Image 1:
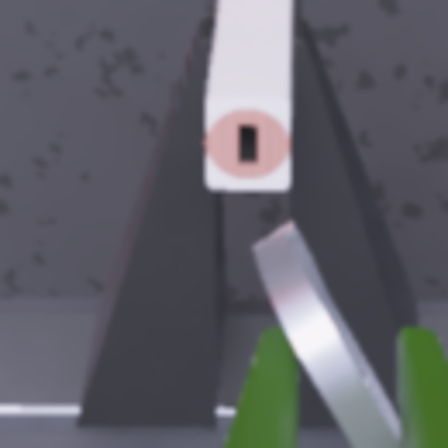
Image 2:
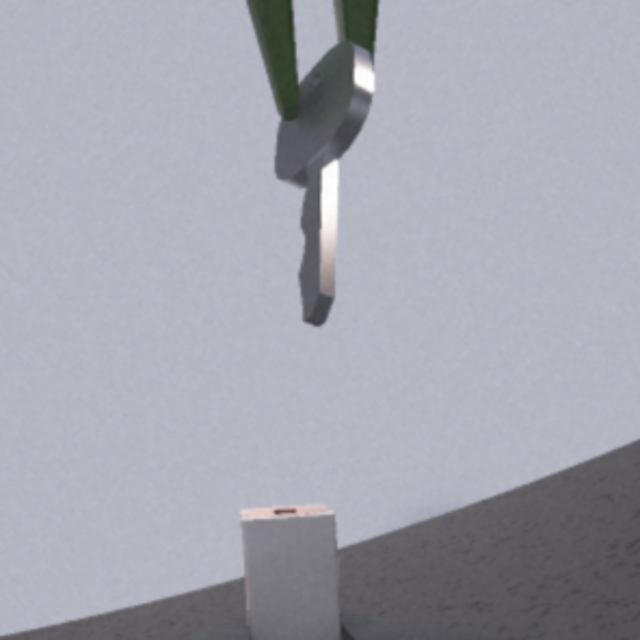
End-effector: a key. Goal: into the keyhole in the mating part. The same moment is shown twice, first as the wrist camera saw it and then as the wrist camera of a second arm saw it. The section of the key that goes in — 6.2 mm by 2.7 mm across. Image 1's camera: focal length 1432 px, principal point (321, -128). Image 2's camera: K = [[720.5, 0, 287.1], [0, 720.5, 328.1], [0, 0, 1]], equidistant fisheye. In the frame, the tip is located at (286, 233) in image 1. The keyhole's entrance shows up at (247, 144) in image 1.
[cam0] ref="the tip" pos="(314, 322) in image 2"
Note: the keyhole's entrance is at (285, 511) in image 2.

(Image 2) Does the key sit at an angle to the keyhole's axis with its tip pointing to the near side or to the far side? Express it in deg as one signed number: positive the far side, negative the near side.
-21
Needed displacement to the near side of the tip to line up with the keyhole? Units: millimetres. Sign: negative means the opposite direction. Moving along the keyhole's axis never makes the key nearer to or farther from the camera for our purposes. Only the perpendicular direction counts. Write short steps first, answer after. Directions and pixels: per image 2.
Image 2: tip at (314, 322), keyhole at (285, 511)
Image 1: tip at (286, 233), keyhole at (247, 144)
Let g be the gap along the axis, d the offset away from image 2's camera, and s the offset to the right in image 2
s ≈ 5.7 mm
In image 2 it looks 26.6 mm out along the axis: 1.0 g + 0.09 d = 26.6
In image 1 it looks 10.7 mm out along the axis: 0.55 g - 0.83 d + 0.01 s = 10.7
Solving: g = 26.2 mm, d = 4.5 mm
Answer: 4.5
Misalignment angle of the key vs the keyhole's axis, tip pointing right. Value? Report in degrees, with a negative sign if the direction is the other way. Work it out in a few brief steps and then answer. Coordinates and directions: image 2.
Tip at (314, 322)
50 mm back along its center line: (322, 90)
If it were straight, that would be at (292, 23)
The difference has a component of 28.6 px right
At about 5.71 px/mm, that's 28.6 / 5.71 = 5.0 mm
Its back end leans asin(5.0 / 50) = 6° that way, so its tip points left
Answer: -6
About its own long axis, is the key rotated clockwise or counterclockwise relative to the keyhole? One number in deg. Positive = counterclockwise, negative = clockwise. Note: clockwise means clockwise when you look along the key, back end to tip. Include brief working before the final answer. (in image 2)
Across its tip, its midline runs from (306, 319) to (322, 325)
Matched to the keyhole, that would run from (305, 321) to (323, 322)
So it's rolled about 29° counterclockwise
Answer: 29
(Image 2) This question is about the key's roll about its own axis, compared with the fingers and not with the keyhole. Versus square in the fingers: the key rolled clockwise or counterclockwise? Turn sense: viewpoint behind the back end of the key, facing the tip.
counterclockwise
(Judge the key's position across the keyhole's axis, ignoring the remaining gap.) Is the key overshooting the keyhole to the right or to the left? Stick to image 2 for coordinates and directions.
right
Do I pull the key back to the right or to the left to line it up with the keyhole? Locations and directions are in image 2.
left
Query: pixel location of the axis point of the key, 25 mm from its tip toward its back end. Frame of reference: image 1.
(313, 299)
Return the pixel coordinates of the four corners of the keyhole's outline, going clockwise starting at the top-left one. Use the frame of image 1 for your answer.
(236, 124), (258, 124), (258, 163), (237, 163)
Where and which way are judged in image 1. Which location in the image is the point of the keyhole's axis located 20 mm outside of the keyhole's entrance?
(241, 229)
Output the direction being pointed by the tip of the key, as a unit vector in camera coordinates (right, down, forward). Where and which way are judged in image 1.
[-0.14, -0.04, 0.99]
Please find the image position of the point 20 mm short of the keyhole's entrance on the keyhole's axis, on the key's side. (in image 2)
(276, 364)
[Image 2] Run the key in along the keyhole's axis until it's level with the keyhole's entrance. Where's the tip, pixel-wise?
(326, 506)
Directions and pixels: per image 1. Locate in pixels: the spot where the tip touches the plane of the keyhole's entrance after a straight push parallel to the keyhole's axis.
(290, 120)
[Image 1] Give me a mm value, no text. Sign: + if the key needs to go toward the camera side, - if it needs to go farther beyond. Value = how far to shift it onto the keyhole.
-4.4
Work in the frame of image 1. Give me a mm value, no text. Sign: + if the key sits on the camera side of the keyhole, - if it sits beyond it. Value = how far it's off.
4.4
